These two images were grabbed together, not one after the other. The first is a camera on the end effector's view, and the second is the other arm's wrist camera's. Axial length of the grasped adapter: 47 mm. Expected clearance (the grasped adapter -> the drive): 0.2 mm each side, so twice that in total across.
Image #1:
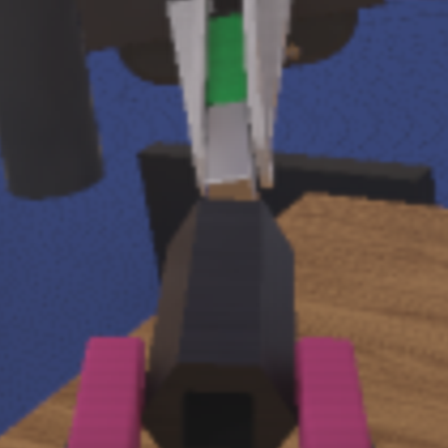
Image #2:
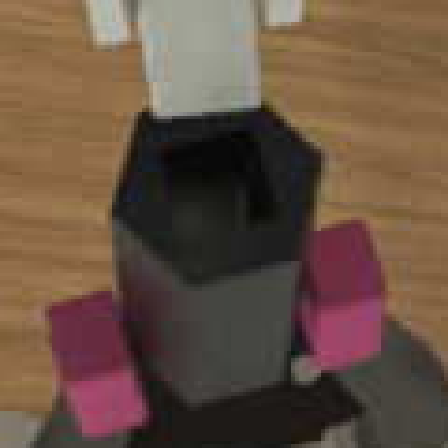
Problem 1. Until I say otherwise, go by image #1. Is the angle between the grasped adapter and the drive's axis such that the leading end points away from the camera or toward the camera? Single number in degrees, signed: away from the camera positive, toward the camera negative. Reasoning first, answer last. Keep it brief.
Leading end at (230, 246)
30 mm back along its center line: (223, 347)
If it were straight, that would be at (231, 346)
The difference has a component of 1.3 px away from the camera
At about 5.57 px/mm, that's 1.3 / 5.57 = 0.2 mm
Its tail end leans asin(0.2 / 30) = 0° that way
Final answer: 0

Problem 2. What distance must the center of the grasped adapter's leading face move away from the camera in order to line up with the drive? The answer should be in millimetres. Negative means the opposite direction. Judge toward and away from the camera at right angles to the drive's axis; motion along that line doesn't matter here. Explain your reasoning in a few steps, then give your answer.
Image #1: leading end at (230, 246), drive at (231, 200)
Image #2: leading end at (217, 183), drive at (202, 65)
Let g be the gap along the axis, d the offset away from image #1's camera, and s the offset to the right in image #1
s ≈ -0.2 mm
In image #1 it looks 8.1 mm out along the axis: 0.46 g + 0.89 d = 8.1
In image #2 it looks 11.7 mm out along the axis: 0.39 g - 0.91 d - 0.14 s = 11.7
Solving: g = 23.2 mm, d = -2.9 mm
Final answer: 2.9

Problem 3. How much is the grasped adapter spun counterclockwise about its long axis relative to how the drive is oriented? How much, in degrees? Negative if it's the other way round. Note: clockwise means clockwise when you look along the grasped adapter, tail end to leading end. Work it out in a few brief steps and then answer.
Across its leading end, its midline runs from (172, 245) to (289, 248)
Matched to the drive, that would run from (173, 253) to (289, 239)
So it's rolled about 10° clockwise
Final answer: -10

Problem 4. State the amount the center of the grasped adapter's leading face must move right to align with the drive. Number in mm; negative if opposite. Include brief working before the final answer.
Leading end at (230, 246), drive at (231, 200)
Gap along the axis ≈ 23.3 mm
Pushed straight on, it lands at (230, 186)
Its miss has a component of 1.1 px left
Scale that way ≈ 5.09 px/mm
Offset = 1.1 / 5.09 = 0.2 mm
Final answer: 0.2
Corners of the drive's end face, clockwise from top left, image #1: (206, 184), (248, 178), (255, 215), (214, 221)
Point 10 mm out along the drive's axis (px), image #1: (231, 224)
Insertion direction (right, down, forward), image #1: [0.00, -0.38, 0.93]
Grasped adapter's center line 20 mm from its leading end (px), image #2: (216, 246)
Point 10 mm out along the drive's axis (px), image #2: (207, 106)
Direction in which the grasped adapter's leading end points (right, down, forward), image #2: [0.01, -0.42, -0.91]
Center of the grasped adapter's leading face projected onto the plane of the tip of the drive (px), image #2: (208, 95)

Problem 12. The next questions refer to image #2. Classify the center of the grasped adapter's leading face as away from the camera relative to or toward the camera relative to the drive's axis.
Toward

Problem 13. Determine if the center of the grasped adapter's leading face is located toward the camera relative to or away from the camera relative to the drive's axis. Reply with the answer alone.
Toward
